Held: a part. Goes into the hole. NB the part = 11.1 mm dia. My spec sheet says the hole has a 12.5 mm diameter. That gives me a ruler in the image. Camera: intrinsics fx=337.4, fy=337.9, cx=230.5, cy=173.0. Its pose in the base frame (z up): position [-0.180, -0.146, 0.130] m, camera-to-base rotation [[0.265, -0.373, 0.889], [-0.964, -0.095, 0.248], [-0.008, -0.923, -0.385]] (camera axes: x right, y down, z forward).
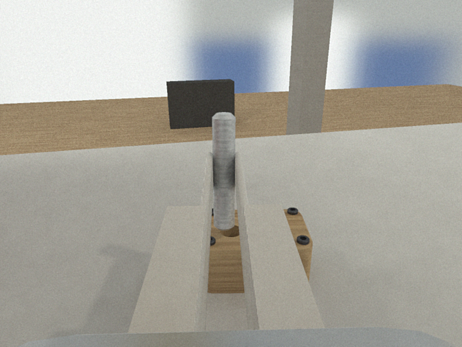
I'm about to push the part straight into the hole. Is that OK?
Not yet. Tilt the part's upper end 3.6 degrees closer to the camera, pivoting on its tip. Shift the part 0.0038 m right and 0.0053 m farther from the camera. Then slide it straight in.
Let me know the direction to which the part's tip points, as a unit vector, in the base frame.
[-0.06, -0.01, -1.00]
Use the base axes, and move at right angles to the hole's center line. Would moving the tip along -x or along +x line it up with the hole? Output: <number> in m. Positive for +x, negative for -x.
0.0061
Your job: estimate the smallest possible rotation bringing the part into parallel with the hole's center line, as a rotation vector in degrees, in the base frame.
[0, -4, 0]
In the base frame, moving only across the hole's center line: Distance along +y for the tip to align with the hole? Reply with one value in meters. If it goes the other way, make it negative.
-0.0021
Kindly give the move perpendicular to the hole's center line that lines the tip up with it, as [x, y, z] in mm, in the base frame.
[6.1, -2.1, 0.0]
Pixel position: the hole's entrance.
(231, 230)
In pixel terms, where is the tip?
(224, 227)
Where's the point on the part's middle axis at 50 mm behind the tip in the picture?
(223, 135)
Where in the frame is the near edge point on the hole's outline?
(231, 237)
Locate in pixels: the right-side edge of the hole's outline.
(242, 230)
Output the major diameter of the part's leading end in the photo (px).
14 px
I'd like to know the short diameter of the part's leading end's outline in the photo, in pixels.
6 px
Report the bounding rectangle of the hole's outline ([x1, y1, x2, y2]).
[219, 224, 242, 237]
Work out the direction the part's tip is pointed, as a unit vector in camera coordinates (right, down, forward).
[0.00, 0.95, 0.33]
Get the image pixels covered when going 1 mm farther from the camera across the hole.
1.0
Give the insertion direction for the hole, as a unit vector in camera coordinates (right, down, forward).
[0.01, 0.92, 0.39]
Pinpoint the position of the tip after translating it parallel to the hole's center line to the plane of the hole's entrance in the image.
(224, 236)
